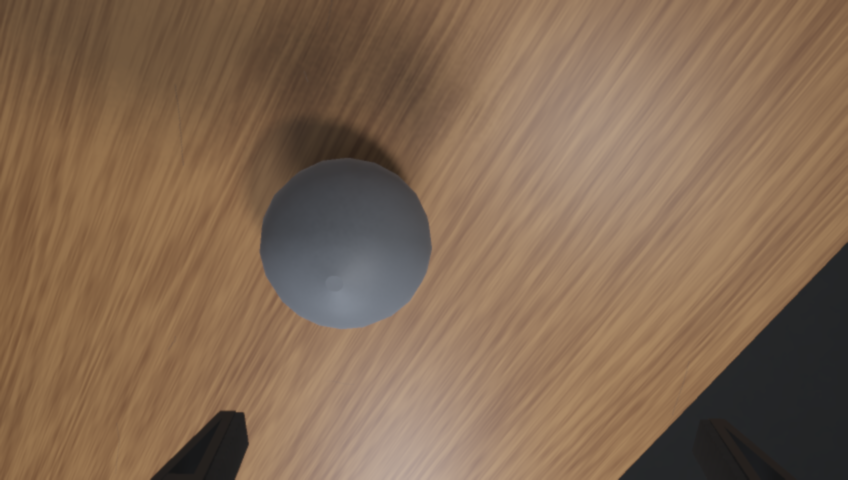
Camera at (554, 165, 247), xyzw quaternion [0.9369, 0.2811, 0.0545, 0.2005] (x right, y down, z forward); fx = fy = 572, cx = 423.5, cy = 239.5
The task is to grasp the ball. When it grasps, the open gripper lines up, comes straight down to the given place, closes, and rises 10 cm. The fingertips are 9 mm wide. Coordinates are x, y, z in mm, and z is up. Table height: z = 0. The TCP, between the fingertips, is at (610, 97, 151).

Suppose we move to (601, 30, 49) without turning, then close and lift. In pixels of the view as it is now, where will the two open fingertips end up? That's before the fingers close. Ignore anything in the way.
(230, 350) and (460, 353)

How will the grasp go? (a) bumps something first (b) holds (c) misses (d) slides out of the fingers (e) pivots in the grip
c
